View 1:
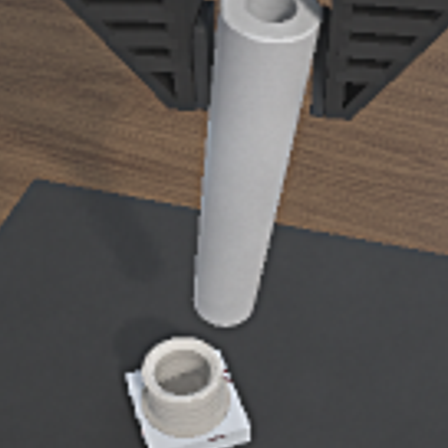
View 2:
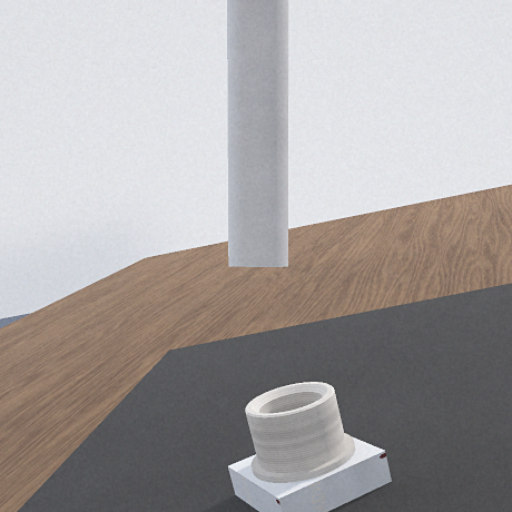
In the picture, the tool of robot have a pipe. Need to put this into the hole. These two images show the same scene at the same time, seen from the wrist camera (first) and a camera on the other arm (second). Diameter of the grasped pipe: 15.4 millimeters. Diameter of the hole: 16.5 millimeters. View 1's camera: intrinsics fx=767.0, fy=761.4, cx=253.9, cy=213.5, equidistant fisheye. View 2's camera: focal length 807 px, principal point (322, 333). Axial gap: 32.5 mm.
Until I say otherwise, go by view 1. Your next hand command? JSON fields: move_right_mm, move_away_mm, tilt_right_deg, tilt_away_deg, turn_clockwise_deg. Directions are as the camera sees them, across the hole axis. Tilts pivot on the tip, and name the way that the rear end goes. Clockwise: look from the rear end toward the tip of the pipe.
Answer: {"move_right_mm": -12.7, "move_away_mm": 2.5, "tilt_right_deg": -4, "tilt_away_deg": 15, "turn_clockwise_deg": 0}
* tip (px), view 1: (224, 298)
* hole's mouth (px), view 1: (182, 368)
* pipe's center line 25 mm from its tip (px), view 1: (231, 249)
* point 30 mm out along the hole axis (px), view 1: (173, 301)
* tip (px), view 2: (258, 266)
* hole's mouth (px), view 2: (289, 398)
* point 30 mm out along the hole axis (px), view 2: (261, 283)
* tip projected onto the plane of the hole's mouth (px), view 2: (286, 383)
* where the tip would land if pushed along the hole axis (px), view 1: (227, 372)

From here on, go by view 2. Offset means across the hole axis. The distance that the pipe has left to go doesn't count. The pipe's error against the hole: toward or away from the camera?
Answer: Away

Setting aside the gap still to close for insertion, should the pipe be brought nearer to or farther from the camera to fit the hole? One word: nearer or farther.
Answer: nearer
